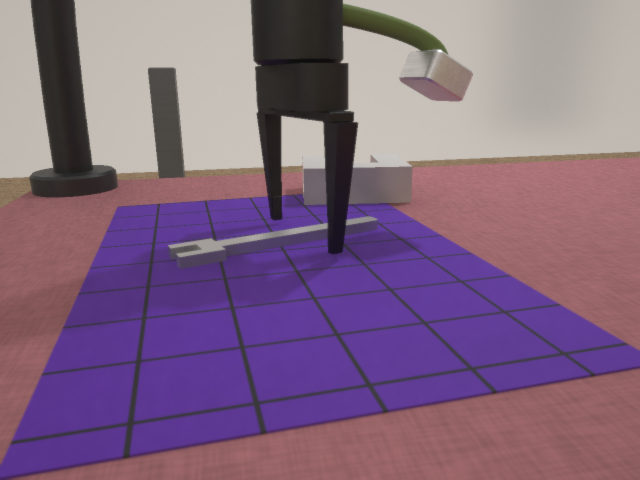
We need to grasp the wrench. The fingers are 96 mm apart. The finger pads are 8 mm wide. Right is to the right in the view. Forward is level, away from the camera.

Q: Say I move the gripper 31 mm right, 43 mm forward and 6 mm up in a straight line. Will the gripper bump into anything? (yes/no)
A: no
